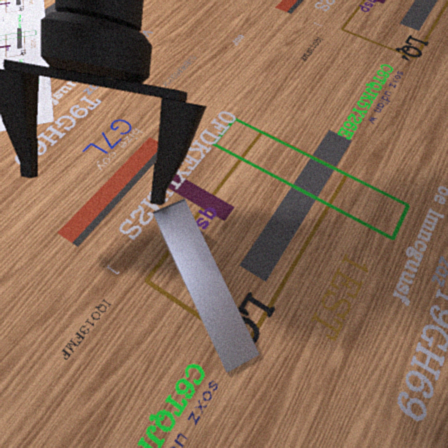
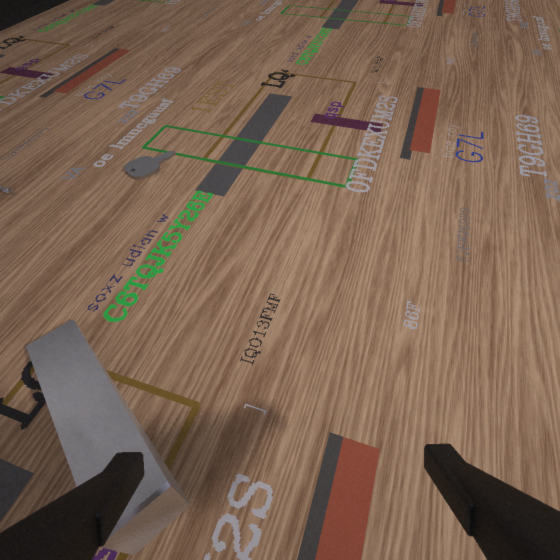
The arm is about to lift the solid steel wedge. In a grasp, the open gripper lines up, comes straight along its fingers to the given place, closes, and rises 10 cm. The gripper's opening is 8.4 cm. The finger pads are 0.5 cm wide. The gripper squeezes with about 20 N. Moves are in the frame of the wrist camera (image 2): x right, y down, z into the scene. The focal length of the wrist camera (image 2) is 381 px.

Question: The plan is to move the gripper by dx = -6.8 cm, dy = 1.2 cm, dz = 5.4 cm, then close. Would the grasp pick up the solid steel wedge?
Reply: Yes

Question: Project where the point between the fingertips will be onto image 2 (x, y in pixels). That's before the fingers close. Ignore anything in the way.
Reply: (129, 429)

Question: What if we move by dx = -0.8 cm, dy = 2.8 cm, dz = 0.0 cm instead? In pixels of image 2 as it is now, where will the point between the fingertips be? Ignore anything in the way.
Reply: (258, 552)

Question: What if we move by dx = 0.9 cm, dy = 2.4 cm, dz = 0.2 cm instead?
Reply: (313, 535)
